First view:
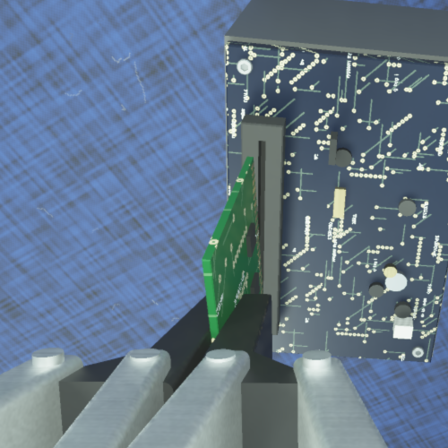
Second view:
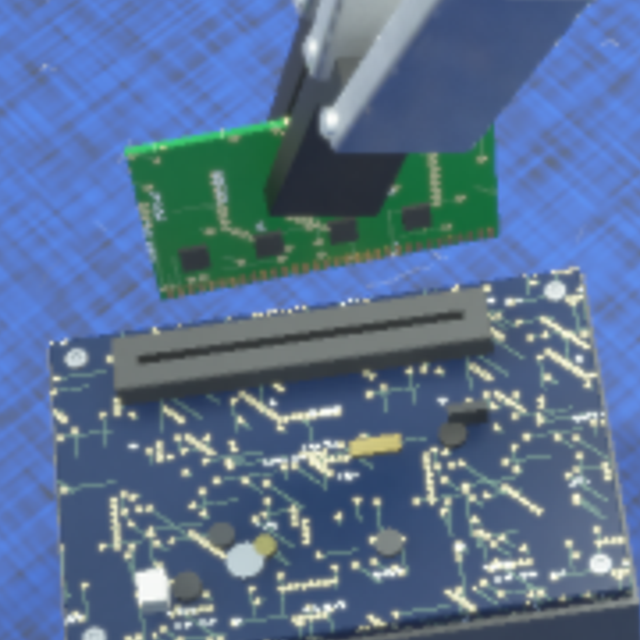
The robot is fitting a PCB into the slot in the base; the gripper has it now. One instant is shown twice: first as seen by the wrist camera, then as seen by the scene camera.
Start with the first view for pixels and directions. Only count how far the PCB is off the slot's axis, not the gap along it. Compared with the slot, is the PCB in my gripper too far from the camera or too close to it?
It's too close to the camera.
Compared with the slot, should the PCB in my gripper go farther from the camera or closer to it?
It should go farther from the camera.
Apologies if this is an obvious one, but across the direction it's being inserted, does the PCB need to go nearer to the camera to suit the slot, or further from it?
further
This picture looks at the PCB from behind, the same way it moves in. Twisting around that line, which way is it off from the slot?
Counterclockwise.
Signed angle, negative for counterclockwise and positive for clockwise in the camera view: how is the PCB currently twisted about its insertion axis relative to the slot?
-4°
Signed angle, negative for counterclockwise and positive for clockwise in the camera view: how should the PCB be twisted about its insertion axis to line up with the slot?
4°
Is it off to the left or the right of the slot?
right
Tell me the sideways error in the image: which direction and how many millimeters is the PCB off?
Right, 1.8 mm
